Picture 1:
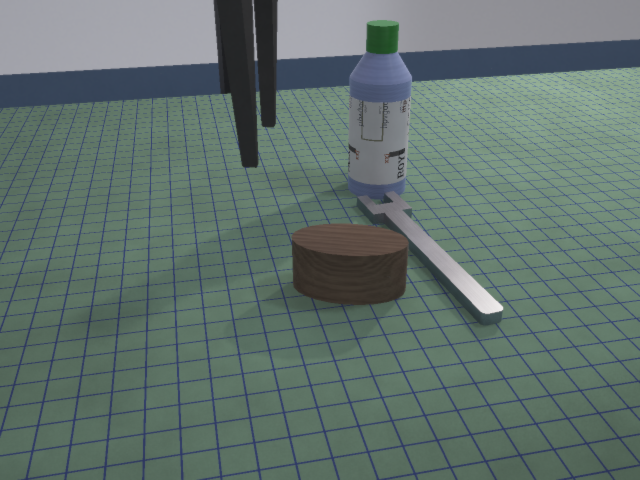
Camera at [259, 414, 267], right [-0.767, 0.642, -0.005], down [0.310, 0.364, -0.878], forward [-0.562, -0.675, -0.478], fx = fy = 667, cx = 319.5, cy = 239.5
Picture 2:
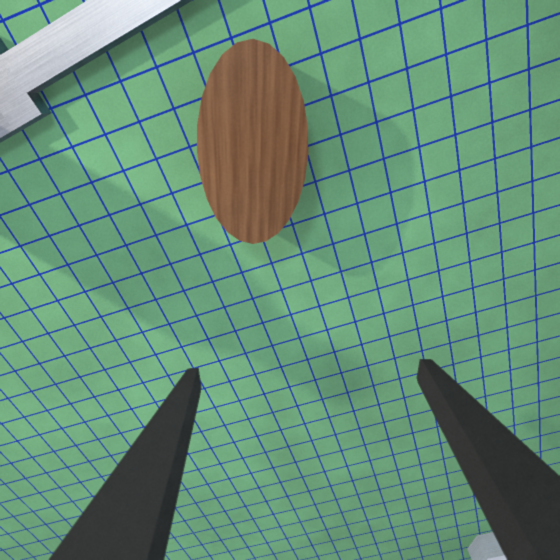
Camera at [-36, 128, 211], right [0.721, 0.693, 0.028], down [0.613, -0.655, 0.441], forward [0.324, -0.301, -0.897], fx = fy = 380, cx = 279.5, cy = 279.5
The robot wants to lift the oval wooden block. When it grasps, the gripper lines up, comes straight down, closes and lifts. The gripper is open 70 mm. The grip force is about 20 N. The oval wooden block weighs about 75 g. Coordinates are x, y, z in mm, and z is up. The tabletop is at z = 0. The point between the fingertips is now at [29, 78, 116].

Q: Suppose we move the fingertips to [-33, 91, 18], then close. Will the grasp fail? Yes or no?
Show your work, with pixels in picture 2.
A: Open fingertips: [149, 161] and [293, 156]
Their height above the table: 18 mm
Way in: a finger hits the oval wooden block at [296, 155].
Answer: Yes
